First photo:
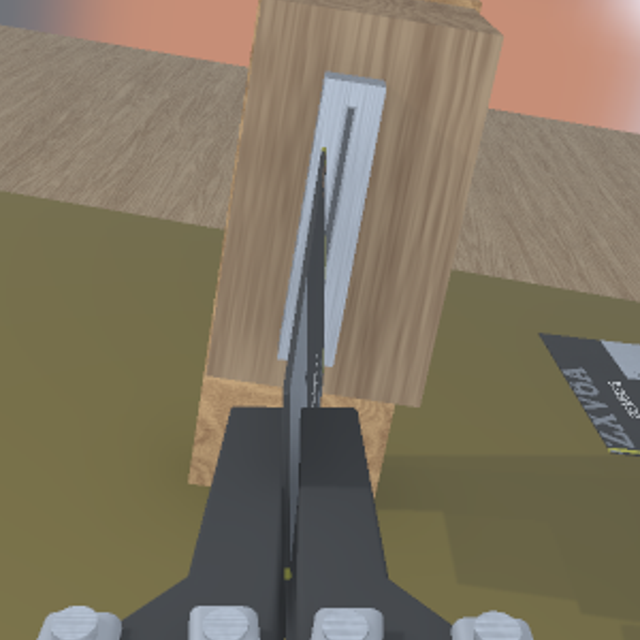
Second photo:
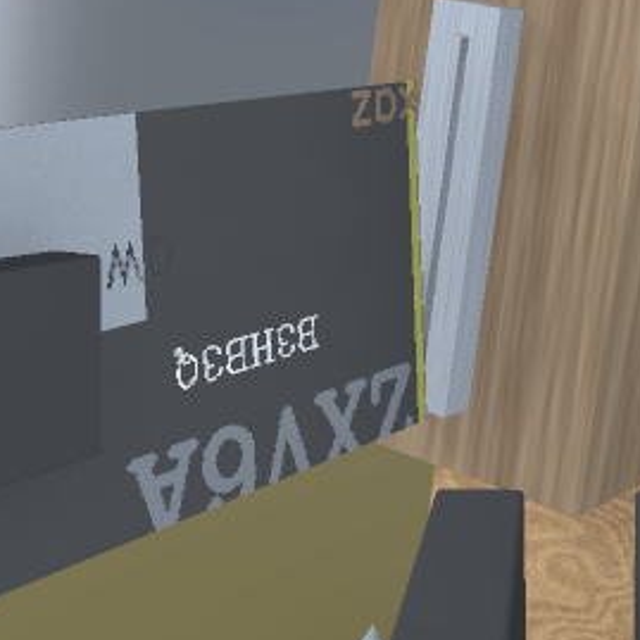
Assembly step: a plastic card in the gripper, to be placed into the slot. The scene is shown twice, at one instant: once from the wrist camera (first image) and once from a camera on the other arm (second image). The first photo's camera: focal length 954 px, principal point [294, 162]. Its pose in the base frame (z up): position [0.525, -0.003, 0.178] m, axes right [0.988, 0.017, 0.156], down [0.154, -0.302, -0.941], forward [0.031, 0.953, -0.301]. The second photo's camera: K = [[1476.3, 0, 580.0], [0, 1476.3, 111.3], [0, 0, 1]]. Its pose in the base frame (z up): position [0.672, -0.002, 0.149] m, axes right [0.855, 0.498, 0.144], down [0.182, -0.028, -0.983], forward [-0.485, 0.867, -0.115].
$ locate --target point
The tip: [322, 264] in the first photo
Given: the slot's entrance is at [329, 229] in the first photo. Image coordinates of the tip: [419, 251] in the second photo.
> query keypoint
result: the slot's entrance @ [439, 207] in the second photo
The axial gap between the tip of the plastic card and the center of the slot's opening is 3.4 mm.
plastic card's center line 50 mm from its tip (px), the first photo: [306, 403]
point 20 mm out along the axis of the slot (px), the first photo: [331, 267]
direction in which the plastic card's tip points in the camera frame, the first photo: [0.08, -0.36, 0.93]
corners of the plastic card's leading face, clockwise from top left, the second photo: [411, 89], [415, 89], [427, 410], [423, 409]
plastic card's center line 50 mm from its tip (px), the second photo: [171, 317]
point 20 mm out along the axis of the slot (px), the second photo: [360, 219]
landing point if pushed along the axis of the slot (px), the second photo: [432, 249]
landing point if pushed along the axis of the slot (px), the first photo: [322, 258]
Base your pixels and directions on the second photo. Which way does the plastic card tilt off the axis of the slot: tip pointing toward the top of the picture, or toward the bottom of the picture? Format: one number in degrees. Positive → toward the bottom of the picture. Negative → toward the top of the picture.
-2.9
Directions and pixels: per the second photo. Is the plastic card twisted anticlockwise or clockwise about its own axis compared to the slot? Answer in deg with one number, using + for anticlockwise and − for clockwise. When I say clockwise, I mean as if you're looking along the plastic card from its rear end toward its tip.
+9.0
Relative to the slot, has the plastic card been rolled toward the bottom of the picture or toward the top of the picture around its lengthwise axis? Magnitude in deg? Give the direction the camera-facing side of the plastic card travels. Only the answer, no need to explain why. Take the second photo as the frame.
up, 9.0 degrees
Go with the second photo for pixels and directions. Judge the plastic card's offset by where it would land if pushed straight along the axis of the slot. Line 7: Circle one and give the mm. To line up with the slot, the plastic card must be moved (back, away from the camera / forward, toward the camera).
Forward, toward the camera, 3 mm
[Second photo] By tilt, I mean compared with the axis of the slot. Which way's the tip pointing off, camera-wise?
Toward the camera.
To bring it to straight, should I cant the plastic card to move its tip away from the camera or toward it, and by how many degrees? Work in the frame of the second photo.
Tip away from the camera, 4.4°
